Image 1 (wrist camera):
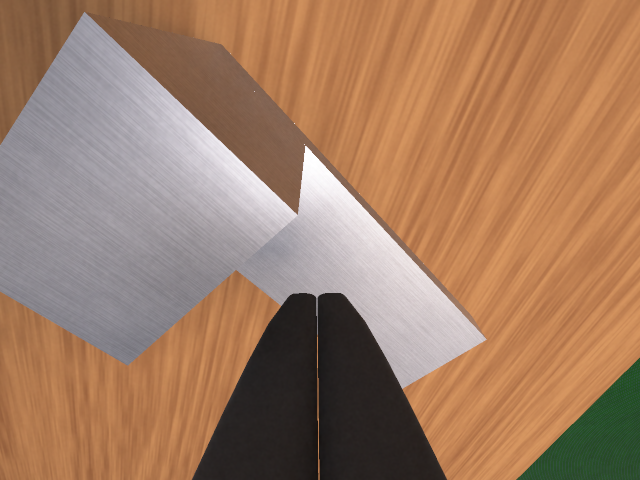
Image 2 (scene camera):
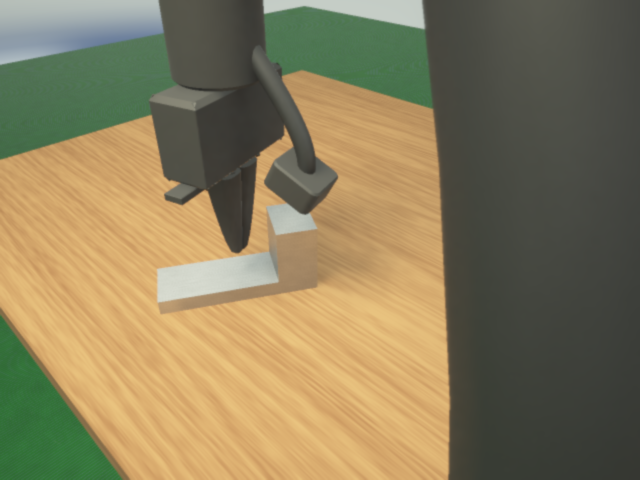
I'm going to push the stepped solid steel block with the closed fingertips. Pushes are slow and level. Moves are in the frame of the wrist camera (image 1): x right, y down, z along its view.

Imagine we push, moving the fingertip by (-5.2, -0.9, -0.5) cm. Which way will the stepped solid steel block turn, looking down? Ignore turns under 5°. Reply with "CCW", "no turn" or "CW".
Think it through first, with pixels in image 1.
The push goes from (316, 303) to (113, 274).
In image 1, it goes mostly left.
The center of mass is at (269, 229). Projected to the push's height, it's at (261, 258).
The push's line passes below the center of mass.
Pushing left, below the center of mass, turns it clockwise.
Answer: CW

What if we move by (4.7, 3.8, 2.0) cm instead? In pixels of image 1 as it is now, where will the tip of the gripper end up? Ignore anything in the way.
(459, 406)

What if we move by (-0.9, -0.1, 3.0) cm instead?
(293, 284)
